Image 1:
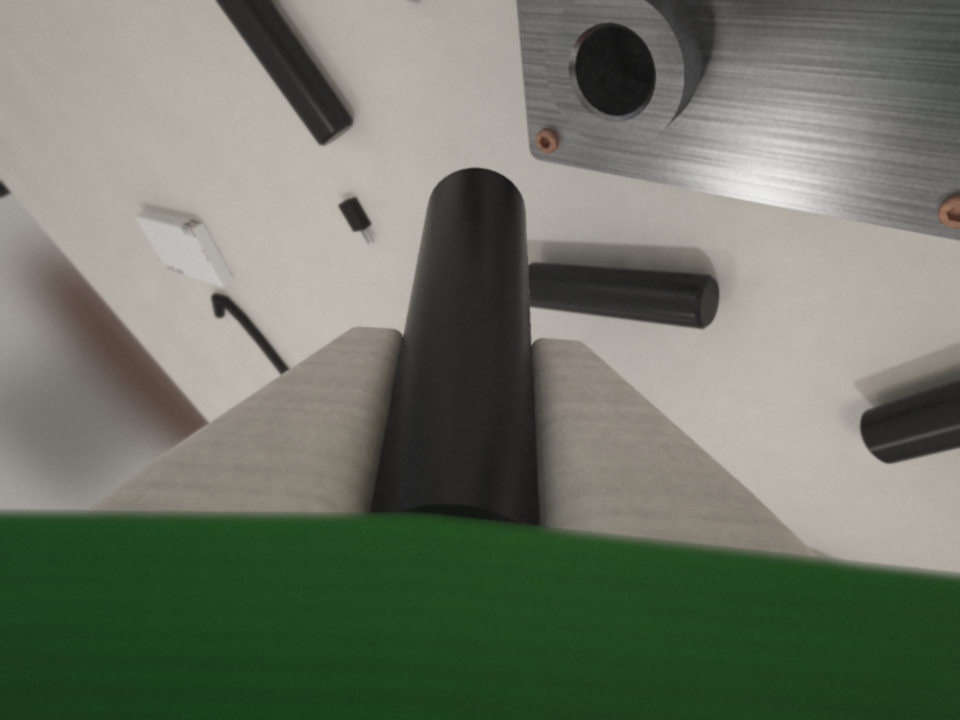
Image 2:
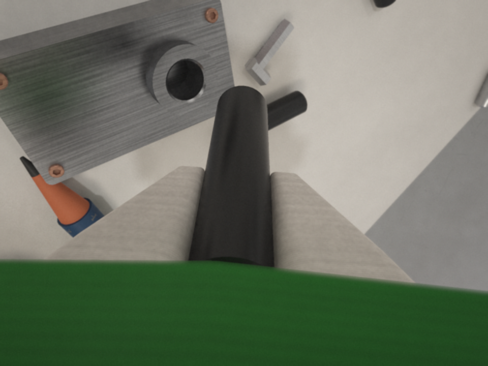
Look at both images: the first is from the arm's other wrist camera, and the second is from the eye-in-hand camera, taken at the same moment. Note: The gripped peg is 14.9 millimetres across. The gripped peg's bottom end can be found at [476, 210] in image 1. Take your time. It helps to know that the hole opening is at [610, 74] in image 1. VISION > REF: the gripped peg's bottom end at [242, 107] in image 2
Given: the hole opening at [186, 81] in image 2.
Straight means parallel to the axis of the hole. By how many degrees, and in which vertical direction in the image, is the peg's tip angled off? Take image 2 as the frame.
6° up

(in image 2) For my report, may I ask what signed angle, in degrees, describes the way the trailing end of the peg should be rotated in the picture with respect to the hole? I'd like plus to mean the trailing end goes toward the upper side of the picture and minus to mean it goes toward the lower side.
+6°

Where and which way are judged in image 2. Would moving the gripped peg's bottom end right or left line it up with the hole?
right

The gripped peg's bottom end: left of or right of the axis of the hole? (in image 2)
left

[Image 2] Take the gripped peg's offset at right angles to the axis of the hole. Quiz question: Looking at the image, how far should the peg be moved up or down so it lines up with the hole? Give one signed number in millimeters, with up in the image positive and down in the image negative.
-4.5 mm

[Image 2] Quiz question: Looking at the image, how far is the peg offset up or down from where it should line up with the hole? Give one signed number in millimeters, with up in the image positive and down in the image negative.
+4.5 mm

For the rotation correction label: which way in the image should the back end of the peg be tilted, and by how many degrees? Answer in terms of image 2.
Right, 34°

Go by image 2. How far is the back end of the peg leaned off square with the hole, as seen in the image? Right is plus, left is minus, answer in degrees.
-34°
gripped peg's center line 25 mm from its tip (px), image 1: [469, 311]
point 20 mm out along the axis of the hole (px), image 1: [553, 119]
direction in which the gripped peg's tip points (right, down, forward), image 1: [0.03, -0.67, 0.74]
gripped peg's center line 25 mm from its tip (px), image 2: [238, 158]
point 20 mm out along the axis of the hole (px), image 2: [210, 97]
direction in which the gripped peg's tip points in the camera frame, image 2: [0.03, -0.67, 0.74]
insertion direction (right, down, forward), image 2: [-0.53, -0.50, 0.69]
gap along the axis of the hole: 42.9 mm
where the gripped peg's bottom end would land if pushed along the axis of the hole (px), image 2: [184, 70]
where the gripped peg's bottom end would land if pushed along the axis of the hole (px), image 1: [610, 99]

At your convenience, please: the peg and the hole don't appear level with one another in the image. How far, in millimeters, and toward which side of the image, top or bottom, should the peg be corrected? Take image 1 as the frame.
Toward the top, 3.5 mm
